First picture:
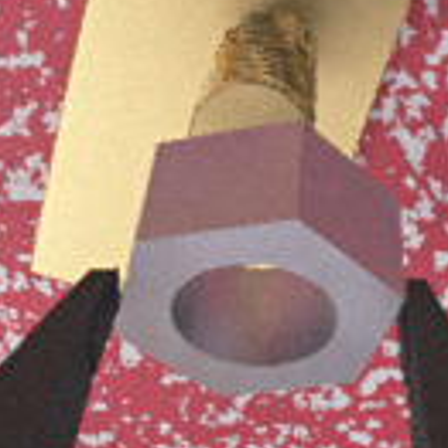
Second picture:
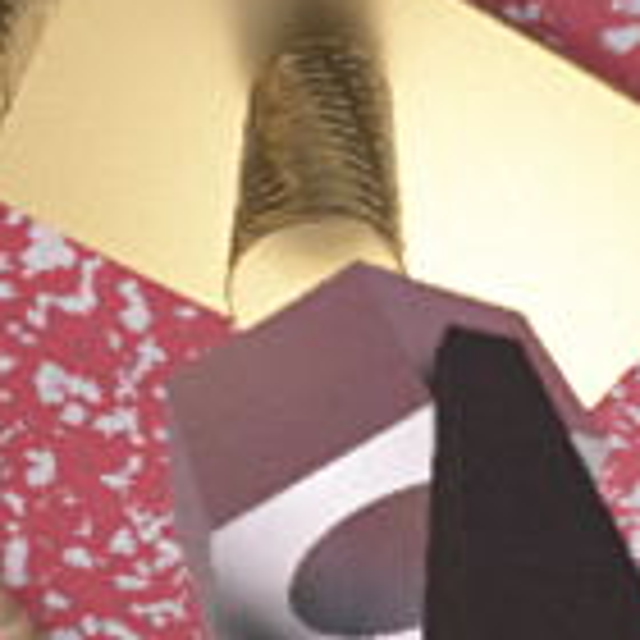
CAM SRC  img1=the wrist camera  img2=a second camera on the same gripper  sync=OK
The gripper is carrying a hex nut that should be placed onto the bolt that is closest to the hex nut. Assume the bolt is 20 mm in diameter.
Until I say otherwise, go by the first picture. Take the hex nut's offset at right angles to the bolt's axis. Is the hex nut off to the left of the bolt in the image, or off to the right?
It's off to the right.
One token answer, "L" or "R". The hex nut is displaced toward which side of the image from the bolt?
R
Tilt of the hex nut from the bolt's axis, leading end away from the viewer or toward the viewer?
toward
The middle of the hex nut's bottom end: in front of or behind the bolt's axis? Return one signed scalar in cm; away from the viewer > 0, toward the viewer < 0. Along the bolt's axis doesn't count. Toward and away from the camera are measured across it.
+0.1
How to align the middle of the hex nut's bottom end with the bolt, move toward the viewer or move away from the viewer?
toward
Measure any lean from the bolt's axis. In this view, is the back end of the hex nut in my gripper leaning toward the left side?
No
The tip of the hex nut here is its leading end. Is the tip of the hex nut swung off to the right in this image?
No.
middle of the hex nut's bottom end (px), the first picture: (262, 217)
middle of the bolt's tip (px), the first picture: (250, 139)
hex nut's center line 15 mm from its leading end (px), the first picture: (255, 305)
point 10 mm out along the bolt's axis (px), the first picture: (244, 166)
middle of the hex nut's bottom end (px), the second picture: (344, 418)
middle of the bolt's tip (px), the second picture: (317, 295)
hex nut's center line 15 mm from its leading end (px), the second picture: (402, 545)
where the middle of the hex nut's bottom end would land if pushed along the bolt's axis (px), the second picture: (343, 274)
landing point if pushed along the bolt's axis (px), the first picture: (272, 151)
